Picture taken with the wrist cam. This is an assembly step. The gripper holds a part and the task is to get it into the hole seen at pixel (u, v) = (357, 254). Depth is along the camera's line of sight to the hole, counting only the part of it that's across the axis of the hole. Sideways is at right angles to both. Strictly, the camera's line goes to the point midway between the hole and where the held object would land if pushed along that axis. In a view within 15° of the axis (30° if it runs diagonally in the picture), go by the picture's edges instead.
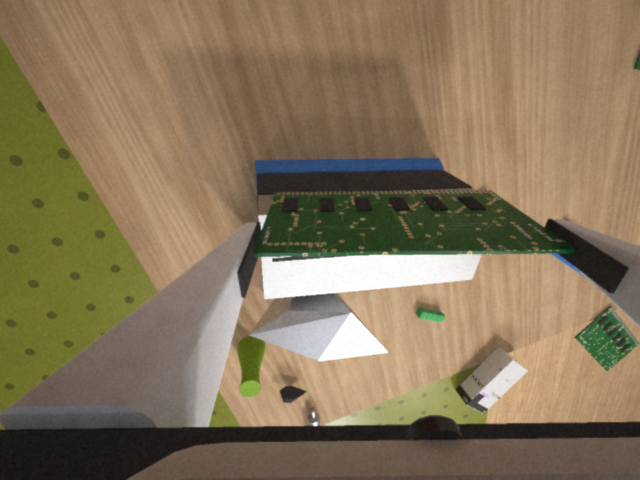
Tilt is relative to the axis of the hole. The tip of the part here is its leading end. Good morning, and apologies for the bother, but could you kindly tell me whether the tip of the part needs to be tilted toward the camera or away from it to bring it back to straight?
Toward
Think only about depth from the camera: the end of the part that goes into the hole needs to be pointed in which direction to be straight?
Toward the camera
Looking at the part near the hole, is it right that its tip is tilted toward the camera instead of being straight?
No
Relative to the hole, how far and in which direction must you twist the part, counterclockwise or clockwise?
Twist it 3° clockwise.
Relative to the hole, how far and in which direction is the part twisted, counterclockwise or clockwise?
It's twisted 3° counterclockwise.
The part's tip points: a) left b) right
b
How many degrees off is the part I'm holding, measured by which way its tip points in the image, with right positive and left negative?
8°
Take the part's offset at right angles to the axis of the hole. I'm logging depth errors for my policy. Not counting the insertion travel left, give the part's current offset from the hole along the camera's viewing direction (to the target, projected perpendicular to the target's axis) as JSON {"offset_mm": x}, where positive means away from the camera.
{"offset_mm": -34.8}
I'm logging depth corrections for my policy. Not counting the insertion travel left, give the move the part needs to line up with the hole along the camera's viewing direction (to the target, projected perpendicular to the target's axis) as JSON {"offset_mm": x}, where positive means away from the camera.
{"offset_mm": 34.8}
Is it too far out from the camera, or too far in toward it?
Too far in toward the camera, 34.8 mm.
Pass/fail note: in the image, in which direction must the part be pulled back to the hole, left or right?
Left
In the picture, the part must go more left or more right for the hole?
More left
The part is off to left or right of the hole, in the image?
Right
